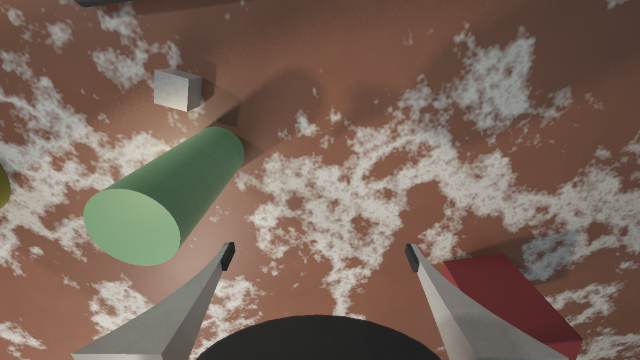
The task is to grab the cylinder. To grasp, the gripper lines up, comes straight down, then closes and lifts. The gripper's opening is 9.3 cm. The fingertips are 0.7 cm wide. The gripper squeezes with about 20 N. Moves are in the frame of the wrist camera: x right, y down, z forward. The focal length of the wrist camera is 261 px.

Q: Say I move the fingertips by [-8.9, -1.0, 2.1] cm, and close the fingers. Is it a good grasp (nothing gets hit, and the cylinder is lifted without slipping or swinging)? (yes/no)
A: no

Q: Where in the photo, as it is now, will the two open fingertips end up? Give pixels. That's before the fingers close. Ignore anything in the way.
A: [103, 222] and [251, 223]

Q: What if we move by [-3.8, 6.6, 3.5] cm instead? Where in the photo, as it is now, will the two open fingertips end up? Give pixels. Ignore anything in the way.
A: [195, 329] and [332, 330]

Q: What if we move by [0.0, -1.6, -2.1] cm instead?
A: [220, 222] and [419, 223]

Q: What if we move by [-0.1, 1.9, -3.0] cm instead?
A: [210, 307] and [425, 309]

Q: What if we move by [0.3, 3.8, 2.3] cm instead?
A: [251, 296] and [397, 298]

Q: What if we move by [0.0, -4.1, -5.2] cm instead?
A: [186, 167] and [454, 169]

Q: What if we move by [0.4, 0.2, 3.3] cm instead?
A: [257, 235] and [395, 237]

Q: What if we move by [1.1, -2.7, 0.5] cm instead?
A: [257, 196] and [421, 198]

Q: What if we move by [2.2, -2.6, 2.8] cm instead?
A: [282, 194] and [424, 196]
